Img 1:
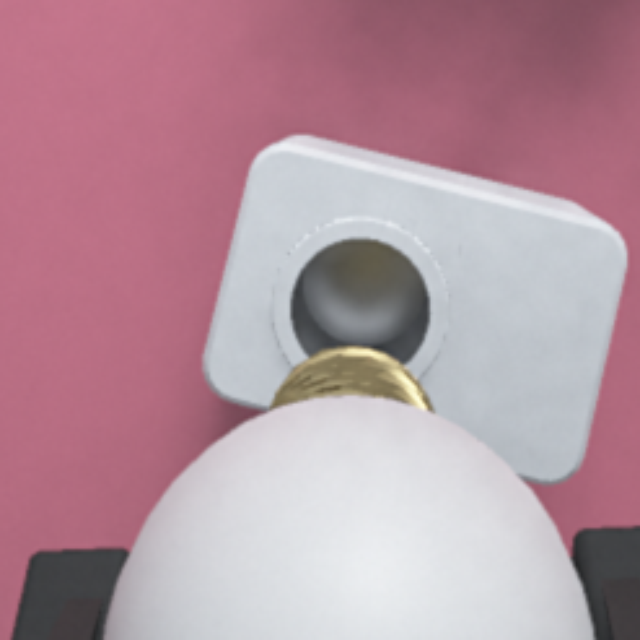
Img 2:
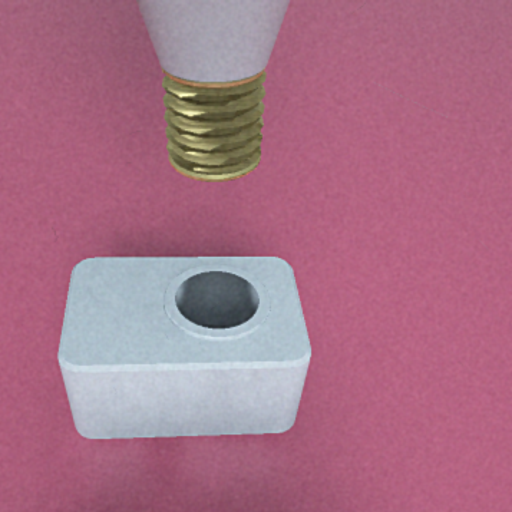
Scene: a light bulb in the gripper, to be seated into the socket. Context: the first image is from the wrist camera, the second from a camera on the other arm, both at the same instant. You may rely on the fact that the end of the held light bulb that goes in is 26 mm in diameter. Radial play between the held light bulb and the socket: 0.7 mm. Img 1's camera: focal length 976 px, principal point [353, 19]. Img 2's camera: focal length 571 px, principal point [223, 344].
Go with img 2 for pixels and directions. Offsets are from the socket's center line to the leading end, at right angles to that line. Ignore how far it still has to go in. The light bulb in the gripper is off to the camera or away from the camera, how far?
Away from the camera, 7.2 mm.
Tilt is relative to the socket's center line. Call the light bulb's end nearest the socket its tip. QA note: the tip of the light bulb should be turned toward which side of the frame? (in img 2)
Left
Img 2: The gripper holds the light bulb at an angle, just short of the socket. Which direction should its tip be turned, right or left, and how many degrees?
Left, 3 degrees
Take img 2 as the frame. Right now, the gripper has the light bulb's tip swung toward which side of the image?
Right
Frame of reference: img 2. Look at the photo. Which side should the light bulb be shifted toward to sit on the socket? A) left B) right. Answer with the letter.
B
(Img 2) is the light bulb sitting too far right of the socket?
no
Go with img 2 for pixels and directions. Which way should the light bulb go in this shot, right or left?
It should go right.
